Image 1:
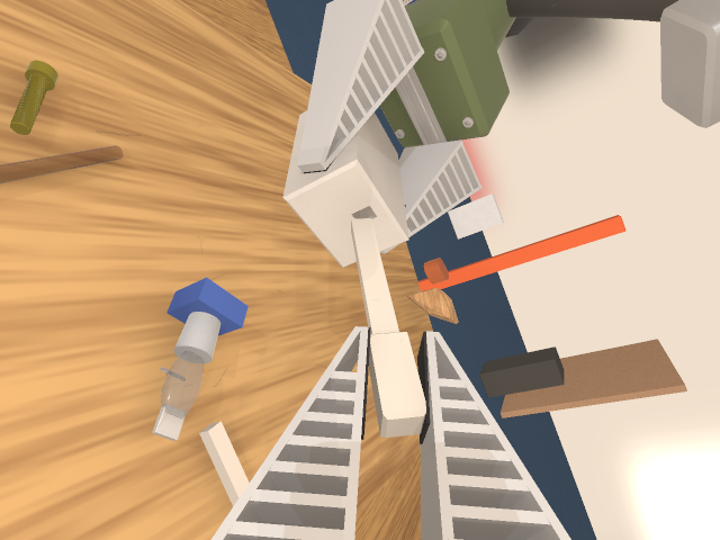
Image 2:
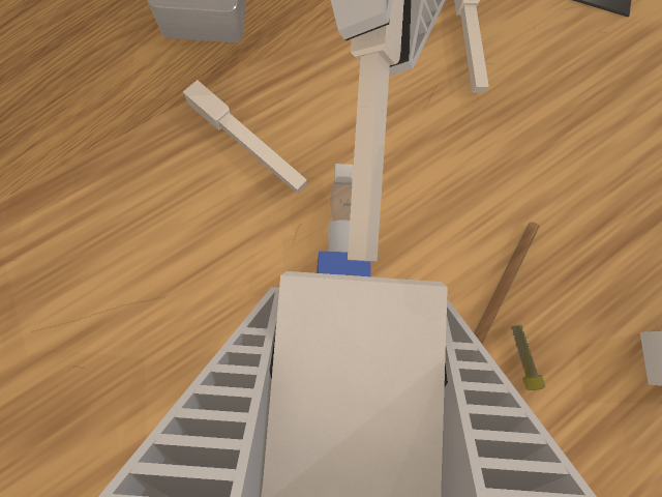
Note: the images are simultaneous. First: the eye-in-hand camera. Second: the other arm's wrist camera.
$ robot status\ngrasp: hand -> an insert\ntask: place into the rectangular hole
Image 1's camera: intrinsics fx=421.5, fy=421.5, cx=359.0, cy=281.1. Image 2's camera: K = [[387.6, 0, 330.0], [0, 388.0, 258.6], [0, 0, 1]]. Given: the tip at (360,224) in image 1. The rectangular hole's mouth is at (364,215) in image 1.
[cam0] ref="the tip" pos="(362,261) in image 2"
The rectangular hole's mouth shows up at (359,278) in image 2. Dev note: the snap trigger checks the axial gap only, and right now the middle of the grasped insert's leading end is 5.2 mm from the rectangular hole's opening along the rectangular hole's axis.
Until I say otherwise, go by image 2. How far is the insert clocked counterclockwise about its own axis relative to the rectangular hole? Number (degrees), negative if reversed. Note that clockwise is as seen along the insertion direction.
-31
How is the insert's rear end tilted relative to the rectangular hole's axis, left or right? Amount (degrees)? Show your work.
Tip at (362,261)
50 mm back along its center line: (373,85)
If it were straight, that would be at (372,96)
The difference has a component of 0.9 px right
At about 3.42 px/mm, that's 0.9 / 3.42 = 0.3 mm
Its rear end leans asin(0.3 / 50) = 0° that way
So: 0°
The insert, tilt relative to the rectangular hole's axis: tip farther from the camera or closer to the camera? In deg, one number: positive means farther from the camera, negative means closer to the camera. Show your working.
Tip at (362,261)
50 mm back along its center line: (373,85)
If it were straight, that would be at (372,96)
The difference has a component of 12.5 px closer to the camera
At about 1.91 px/mm, that's 12.5 / 1.91 = 6.5 mm
Its rear end leans asin(6.5 / 50) = 7° that way, so its tip points farther from the camera
So: +7
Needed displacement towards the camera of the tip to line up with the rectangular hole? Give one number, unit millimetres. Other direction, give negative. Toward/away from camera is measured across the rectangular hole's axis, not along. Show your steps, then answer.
Image 2: tip at (362,261), rectangular hole at (359,278)
Image 1: tip at (360,224), rectangular hole at (364,215)
Let g be the gap along the axis, d the offset away from image 2's camera, and s the offset to the right in image 2
s ≈ 0.5 mm
In image 2 it looks 5.1 mm out along the axis: 1.0 g - 0.08 d = 5.1
In image 1 it looks -1.4 mm across the axis (right is positive): -0.91 d - 0.41 s = -1.4
Solving: g = 5.2 mm, d = 1.3 mm
So: +1.3
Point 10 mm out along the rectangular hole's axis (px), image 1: (364,232)
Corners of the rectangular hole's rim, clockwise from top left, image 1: (351,214), (369,206), (377,217), (359,225)
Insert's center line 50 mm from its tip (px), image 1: (382,323)
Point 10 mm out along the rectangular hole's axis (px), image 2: (361,243)
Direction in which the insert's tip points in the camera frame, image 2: [-0.06, 1.00, 0.01]
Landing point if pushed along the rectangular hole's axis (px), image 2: (361,279)
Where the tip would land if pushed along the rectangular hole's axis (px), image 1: (360,216)
